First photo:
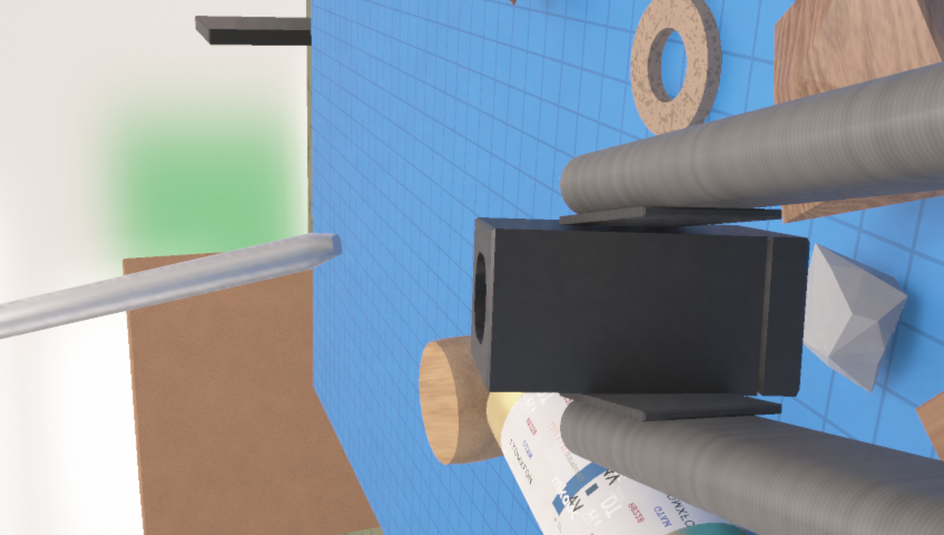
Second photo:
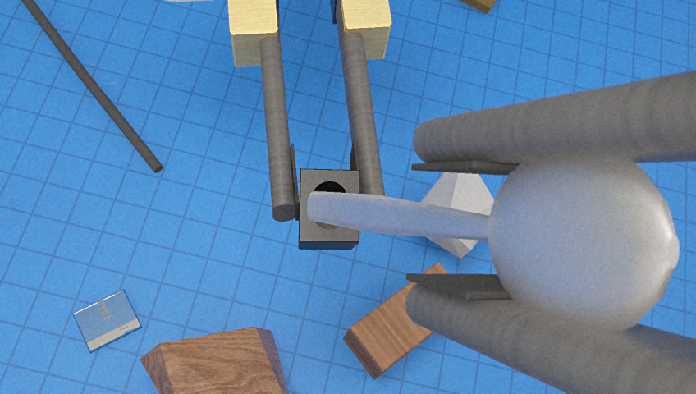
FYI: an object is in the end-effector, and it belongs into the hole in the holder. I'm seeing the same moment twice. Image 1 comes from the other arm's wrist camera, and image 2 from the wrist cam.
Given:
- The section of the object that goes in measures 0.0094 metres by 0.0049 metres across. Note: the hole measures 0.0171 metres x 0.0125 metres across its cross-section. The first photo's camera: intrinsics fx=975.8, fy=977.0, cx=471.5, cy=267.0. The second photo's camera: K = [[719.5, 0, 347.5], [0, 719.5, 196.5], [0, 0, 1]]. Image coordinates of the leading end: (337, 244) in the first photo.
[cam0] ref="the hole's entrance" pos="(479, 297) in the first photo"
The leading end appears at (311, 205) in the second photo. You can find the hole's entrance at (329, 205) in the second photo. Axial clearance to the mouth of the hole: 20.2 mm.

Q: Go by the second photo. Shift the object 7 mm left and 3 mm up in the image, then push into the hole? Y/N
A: No. That move goes the wrong way. Tilt the object's back end 14.8° left and 8.8° up in the image, pivoting on its leading end. Shift the object 7 mm right and 3 mm up in the image. Then push it straight in.
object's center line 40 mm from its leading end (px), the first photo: (72, 304)
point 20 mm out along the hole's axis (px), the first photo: (336, 293)
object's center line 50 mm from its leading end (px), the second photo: (365, 212)
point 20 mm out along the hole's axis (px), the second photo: (332, 197)
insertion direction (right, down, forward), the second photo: [-0.07, 0.14, 0.99]
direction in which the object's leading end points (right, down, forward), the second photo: [-0.32, -0.02, 0.95]
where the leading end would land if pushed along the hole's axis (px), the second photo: (310, 213)
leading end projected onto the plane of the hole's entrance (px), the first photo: (479, 248)
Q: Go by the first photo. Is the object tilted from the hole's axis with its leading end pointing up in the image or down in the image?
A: up
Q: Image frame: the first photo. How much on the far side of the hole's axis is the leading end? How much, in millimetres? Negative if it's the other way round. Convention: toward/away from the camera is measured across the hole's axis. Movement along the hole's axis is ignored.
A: 2
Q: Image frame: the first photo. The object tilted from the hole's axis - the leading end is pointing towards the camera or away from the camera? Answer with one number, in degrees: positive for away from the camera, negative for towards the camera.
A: -10.5
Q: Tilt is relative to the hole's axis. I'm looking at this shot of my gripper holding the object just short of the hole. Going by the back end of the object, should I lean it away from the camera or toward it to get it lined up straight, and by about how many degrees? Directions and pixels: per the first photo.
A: Toward the camera, 10.5°
